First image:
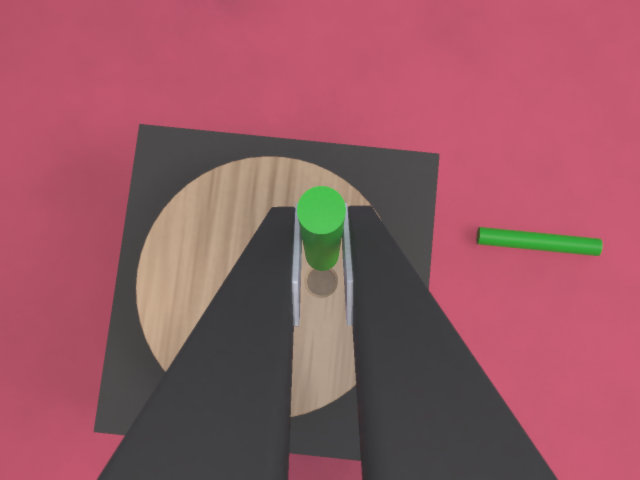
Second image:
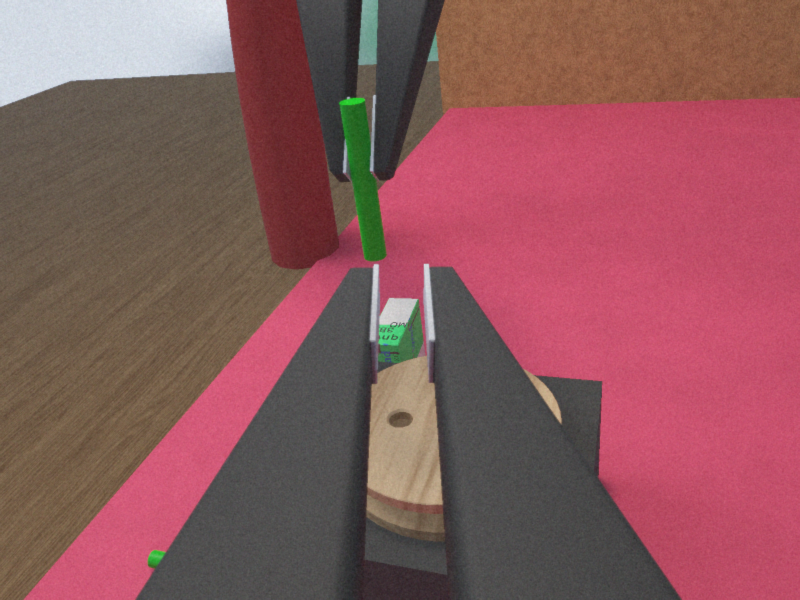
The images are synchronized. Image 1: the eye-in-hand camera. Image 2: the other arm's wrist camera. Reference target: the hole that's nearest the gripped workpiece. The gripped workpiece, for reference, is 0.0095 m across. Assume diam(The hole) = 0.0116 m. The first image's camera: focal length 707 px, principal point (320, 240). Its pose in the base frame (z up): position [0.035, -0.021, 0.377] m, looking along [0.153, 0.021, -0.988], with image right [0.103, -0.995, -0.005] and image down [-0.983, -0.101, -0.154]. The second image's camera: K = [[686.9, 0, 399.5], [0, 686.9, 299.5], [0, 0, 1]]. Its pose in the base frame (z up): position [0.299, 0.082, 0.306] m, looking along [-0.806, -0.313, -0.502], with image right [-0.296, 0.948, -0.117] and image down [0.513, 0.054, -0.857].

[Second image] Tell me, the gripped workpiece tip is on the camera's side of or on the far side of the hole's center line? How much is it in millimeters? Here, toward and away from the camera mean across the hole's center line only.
1 mm to the far side

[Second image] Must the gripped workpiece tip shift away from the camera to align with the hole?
No

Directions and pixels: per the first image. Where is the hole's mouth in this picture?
(321, 280)

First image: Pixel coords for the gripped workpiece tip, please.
(322, 254)

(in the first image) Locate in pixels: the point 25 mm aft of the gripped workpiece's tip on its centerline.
(321, 240)

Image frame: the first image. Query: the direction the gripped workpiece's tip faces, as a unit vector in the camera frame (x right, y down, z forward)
[0.01, 0.15, 0.99]

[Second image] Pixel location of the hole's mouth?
(400, 418)

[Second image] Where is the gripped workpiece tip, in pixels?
(375, 256)

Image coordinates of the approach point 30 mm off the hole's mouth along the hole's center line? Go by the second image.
(393, 367)

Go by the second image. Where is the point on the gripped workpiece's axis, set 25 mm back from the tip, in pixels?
(367, 200)

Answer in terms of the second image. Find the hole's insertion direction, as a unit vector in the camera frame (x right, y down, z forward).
[0.12, 0.86, 0.50]

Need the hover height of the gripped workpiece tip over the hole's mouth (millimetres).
87

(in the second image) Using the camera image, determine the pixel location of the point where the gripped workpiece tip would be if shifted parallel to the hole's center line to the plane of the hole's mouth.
(399, 416)

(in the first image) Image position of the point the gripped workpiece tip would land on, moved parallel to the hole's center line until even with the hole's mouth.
(322, 283)
